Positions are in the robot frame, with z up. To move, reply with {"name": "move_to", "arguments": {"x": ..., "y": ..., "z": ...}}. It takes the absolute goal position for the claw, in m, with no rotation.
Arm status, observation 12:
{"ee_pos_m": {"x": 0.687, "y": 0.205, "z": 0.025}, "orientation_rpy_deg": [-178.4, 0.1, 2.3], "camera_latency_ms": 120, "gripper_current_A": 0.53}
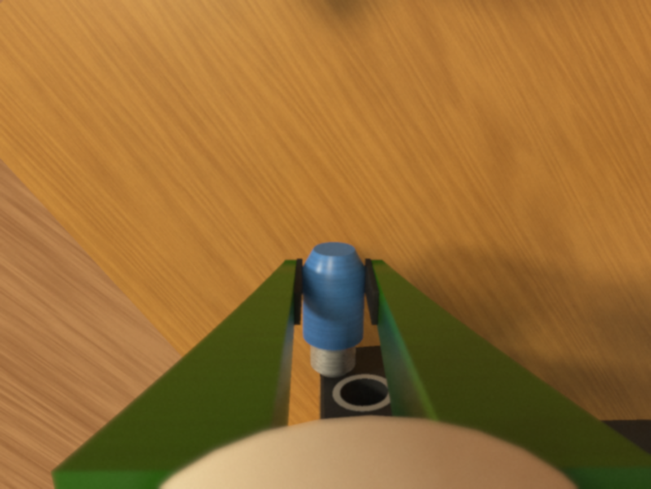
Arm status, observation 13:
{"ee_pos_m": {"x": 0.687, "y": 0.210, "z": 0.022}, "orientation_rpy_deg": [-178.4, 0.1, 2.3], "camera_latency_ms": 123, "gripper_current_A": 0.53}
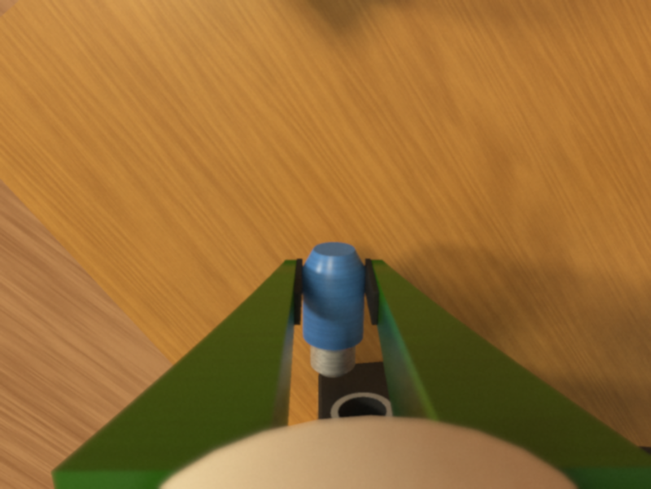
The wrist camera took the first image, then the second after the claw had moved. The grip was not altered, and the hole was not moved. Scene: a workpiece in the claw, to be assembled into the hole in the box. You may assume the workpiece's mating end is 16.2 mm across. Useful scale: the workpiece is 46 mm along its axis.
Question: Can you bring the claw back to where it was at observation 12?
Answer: {"name": "move_to", "arguments": {"x": 0.687, "y": 0.205, "z": 0.025}}
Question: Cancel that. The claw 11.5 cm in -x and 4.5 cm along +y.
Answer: {"name": "move_to", "arguments": {"x": 0.572, "y": 0.255, "z": 0.022}}
